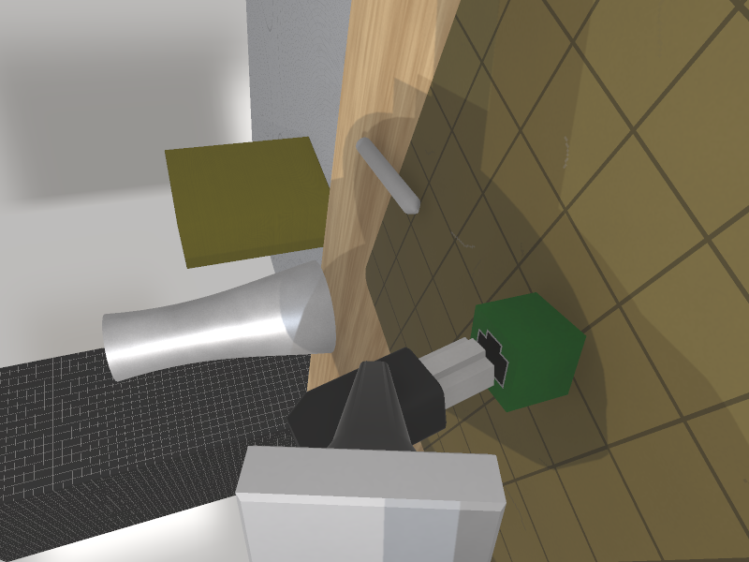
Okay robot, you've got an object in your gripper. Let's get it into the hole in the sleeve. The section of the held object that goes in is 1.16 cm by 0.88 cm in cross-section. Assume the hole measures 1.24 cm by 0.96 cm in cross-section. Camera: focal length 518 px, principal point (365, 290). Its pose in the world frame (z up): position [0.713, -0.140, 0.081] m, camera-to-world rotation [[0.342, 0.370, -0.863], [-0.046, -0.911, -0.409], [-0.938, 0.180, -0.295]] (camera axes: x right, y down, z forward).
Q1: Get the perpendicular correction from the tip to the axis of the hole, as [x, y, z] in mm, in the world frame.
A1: [0.1, 0.0, 0.0]
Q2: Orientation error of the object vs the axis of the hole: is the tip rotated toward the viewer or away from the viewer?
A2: toward
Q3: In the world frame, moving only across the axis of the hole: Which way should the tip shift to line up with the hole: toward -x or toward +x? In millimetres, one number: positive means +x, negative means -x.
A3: 0
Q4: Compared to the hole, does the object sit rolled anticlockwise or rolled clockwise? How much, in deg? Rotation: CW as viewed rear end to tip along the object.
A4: 0 deg
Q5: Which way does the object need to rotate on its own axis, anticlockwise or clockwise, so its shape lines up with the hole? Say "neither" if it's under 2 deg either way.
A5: neither
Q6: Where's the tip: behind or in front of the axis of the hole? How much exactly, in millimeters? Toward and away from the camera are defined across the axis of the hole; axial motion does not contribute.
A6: 0 mm
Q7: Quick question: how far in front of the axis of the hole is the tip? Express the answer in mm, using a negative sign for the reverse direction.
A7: 0
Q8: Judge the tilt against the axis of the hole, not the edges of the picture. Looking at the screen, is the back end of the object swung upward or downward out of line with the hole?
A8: downward
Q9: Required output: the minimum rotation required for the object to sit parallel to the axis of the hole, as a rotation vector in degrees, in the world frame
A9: [-11, -4, 0]
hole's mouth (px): (490, 357)
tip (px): (479, 360)
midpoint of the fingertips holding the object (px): (373, 400)
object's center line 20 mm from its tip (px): (407, 395)
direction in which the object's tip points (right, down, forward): [0.89, -0.37, 0.27]
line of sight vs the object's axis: 66 deg
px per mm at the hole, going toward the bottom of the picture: 4.2
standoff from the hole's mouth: 3 mm
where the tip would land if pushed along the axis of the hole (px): (490, 357)
